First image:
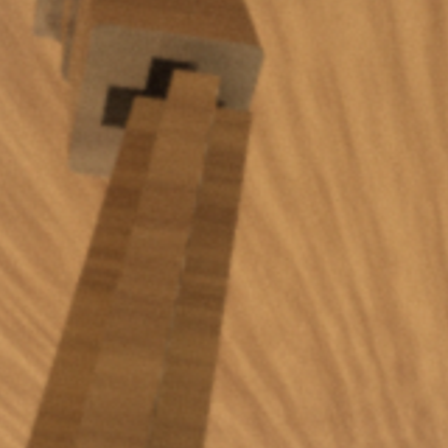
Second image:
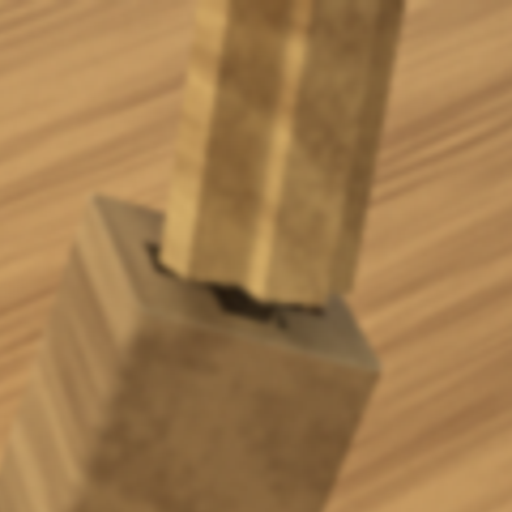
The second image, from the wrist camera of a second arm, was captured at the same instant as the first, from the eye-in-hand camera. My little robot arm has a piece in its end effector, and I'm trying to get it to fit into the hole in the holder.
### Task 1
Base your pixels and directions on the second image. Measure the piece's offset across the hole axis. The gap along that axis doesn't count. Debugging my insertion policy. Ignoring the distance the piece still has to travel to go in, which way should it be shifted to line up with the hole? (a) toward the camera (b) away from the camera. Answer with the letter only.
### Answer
b

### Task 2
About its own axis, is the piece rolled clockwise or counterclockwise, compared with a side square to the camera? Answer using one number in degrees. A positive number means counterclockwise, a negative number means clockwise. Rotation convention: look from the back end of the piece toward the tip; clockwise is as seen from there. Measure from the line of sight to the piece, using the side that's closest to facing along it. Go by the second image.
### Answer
26

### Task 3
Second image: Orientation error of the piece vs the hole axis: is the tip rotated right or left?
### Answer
right

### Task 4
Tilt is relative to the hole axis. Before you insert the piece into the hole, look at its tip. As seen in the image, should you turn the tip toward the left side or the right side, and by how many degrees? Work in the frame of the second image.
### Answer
The left side, 11 degrees

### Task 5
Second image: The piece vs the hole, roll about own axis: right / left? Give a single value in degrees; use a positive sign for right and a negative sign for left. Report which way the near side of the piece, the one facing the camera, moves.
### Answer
7

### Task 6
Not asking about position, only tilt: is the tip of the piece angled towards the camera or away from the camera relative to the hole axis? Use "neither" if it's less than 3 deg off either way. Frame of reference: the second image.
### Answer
towards

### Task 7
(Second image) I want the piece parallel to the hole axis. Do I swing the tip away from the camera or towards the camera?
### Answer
away
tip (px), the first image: (191, 122)
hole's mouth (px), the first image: (162, 113)
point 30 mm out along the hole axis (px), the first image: (175, 196)
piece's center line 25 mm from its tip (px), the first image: (173, 201)
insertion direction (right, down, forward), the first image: [0.01, -0.57, 0.82]
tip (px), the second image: (256, 278)
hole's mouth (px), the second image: (235, 279)
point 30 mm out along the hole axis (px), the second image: (319, 53)
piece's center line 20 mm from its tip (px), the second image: (284, 113)
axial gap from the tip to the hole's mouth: 3 mm
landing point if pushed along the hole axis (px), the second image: (248, 299)
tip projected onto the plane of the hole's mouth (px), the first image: (190, 115)
